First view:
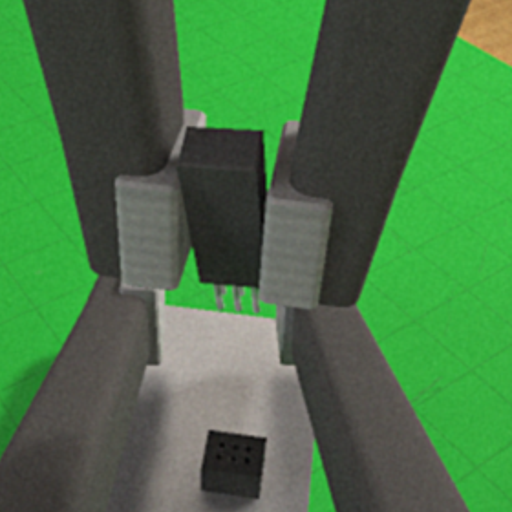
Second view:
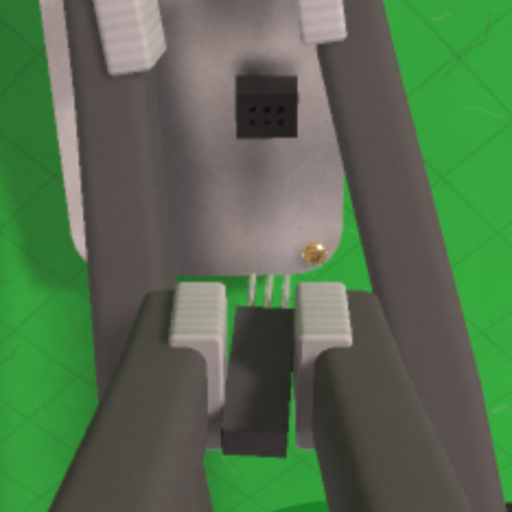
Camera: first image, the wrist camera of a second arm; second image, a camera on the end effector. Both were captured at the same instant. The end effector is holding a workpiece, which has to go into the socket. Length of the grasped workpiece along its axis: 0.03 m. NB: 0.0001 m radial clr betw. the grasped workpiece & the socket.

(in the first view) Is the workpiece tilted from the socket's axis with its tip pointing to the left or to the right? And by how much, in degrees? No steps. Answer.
5° right
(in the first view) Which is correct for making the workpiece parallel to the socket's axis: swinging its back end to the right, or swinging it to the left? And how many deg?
5° right
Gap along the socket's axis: 46 mm
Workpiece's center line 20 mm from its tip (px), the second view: (259, 384)
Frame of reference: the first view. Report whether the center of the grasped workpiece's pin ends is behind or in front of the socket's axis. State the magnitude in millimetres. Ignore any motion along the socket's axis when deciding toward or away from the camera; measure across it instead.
5 mm in front
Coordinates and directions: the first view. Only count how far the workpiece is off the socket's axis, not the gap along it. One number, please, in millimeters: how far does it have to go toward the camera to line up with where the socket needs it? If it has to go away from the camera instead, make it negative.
-5 mm
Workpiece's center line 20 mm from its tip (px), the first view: (228, 208)
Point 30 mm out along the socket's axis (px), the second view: (267, 202)
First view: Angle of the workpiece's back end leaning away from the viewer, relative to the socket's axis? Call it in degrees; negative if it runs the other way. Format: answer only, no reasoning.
-10
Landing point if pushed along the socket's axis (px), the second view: (267, 139)
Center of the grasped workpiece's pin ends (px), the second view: (269, 282)
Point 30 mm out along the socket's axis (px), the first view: (239, 349)
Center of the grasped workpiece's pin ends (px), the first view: (239, 301)
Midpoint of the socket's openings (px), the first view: (234, 452)
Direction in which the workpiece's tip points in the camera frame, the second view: [0.07, -0.75, 0.66]
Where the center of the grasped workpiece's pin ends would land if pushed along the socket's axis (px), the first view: (231, 474)
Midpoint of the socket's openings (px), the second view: (266, 116)
